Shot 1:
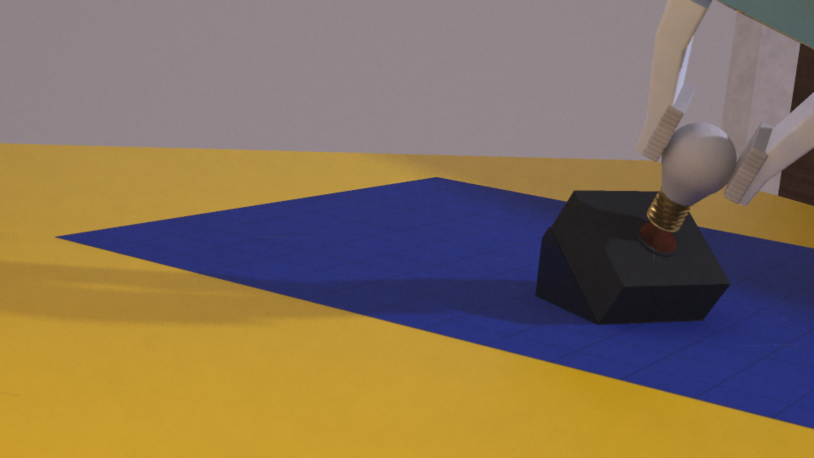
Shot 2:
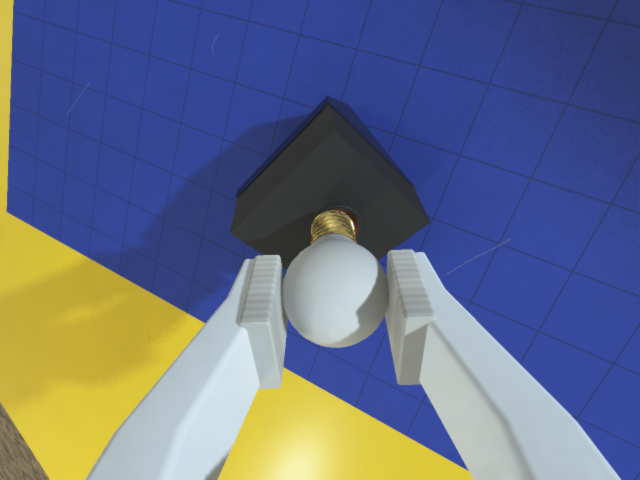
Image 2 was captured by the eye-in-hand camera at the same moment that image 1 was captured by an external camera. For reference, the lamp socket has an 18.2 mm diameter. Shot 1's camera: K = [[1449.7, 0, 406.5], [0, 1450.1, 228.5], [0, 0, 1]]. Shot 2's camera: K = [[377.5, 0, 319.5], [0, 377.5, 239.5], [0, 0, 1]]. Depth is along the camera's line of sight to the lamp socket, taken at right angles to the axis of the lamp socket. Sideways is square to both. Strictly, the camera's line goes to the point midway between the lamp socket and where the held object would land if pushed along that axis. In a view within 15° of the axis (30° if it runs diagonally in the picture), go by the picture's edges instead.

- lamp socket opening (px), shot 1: [658, 237]
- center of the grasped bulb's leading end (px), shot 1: [662, 220]
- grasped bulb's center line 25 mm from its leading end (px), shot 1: [686, 179]
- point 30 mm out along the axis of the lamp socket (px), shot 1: [689, 192]
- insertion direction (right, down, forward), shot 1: [-0.35, 0.66, 0.66]
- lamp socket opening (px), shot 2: [337, 227]
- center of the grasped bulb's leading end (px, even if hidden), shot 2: [332, 227]
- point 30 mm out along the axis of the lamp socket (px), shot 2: [344, 279]
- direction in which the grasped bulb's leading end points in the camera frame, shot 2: [0.01, -0.57, 0.82]
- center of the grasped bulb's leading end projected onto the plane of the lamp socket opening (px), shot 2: [331, 218]
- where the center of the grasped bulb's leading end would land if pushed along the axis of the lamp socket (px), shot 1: [656, 229]
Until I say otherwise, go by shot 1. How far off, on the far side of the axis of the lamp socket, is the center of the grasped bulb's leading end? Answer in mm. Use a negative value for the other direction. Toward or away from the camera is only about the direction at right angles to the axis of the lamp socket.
4.4
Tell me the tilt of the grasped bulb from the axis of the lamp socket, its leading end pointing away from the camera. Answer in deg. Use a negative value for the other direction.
-4
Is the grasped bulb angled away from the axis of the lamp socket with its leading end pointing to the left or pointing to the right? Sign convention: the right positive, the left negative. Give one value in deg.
4
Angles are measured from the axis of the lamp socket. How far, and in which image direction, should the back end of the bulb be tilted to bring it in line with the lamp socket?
4° to the right
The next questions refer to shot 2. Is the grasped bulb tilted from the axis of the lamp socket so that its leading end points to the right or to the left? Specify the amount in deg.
3° right
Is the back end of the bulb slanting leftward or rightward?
It slants leftward.
